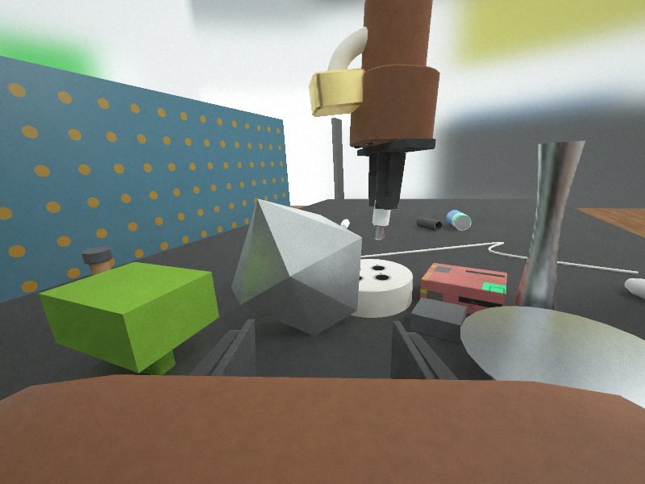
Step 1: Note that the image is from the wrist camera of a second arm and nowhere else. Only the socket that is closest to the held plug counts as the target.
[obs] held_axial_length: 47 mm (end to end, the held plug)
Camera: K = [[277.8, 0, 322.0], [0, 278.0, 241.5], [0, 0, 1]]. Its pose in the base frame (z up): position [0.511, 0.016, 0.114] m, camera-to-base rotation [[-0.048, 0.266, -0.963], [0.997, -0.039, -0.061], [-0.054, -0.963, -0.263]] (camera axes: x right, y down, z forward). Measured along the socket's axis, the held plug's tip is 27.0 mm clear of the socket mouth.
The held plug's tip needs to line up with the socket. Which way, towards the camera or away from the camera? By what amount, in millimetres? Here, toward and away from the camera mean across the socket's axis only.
Can't tell exactly from this view: somewhere between 4.0 mm towards and 7.0 mm away. A closer look or another angle would help.
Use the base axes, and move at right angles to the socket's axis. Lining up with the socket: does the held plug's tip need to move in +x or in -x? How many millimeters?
Can't tell exactly from this view: somewhere between 6.0 mm -x and 5.0 mm +x. I'd look again from closer, or from another side.
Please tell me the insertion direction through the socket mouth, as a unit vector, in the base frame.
[0.00, 0.00, -1.00]
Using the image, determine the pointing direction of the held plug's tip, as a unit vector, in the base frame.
[-0.09, -0.12, -0.99]
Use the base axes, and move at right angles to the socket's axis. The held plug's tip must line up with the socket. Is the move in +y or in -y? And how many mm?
0.1 mm -y
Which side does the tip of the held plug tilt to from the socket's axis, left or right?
Left
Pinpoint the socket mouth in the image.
(378, 268)
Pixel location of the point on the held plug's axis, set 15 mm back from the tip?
(380, 222)
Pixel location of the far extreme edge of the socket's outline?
(378, 265)
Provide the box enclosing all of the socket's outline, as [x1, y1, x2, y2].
[371, 265, 384, 270]
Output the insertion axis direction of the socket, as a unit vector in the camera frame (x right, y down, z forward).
[0.05, 0.96, 0.26]
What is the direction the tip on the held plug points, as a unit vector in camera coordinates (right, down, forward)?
[-0.06, 0.93, 0.36]
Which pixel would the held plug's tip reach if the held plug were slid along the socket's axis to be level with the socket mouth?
(378, 267)
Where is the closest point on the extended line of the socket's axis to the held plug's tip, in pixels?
(378, 239)
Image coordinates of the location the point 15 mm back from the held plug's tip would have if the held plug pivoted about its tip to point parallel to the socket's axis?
(378, 221)
